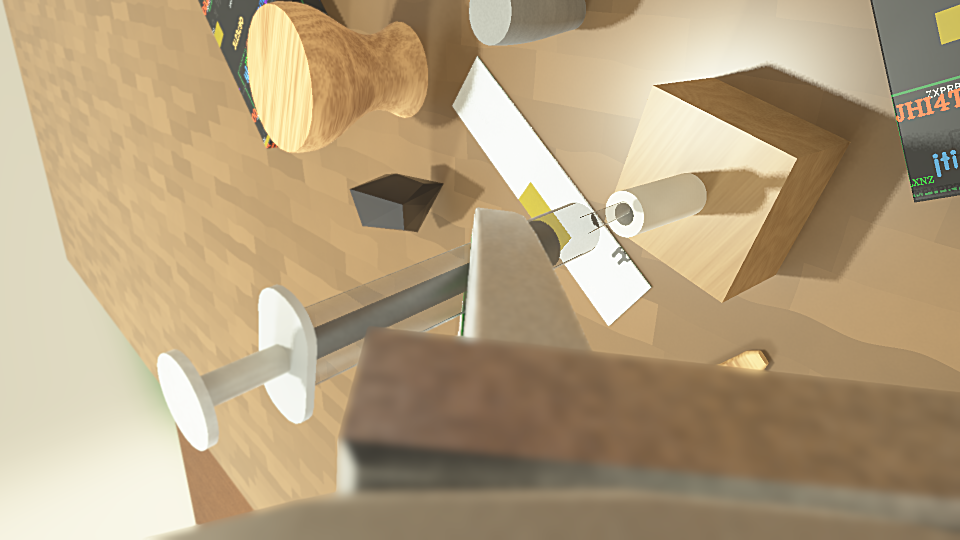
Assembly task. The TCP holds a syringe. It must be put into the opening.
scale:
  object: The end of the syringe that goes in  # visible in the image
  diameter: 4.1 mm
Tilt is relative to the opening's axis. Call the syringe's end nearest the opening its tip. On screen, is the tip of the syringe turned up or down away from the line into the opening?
up
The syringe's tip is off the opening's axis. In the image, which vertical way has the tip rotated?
Up
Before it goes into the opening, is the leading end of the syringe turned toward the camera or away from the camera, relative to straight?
away
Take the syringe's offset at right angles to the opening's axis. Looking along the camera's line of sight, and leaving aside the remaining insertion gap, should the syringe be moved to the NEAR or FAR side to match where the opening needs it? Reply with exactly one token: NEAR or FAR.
FAR
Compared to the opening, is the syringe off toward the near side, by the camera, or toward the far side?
Toward the near side, 3 mm.
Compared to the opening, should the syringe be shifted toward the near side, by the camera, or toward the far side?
Toward the far side, 3 mm.
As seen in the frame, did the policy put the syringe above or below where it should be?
Above
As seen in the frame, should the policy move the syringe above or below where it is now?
Below
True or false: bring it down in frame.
True
